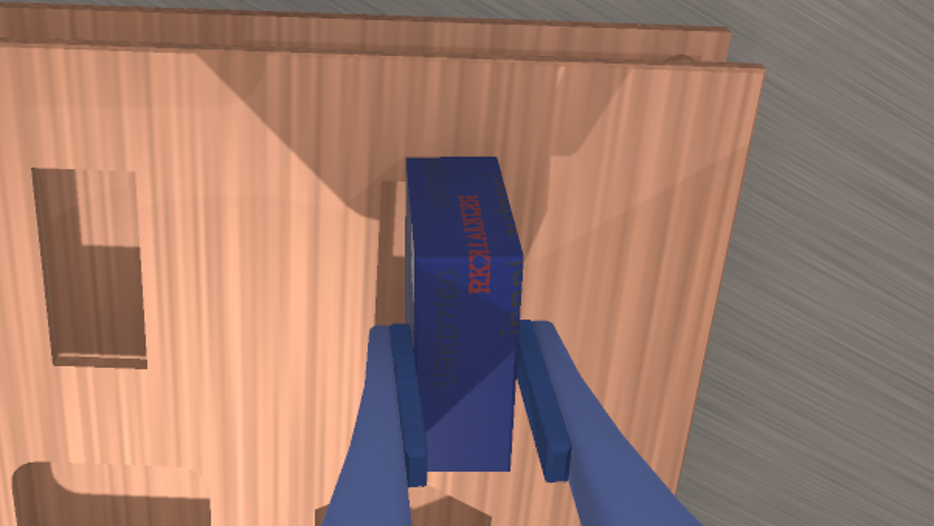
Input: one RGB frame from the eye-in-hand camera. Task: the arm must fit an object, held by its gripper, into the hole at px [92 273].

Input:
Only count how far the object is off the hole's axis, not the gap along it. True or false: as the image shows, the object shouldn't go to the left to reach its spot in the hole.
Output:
False
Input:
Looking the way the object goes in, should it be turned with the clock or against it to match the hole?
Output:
With it
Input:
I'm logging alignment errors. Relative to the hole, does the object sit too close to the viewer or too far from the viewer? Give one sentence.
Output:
It sits too close to the viewer.
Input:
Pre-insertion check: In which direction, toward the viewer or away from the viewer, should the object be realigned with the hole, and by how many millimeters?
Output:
Away from the viewer, 10.7 mm
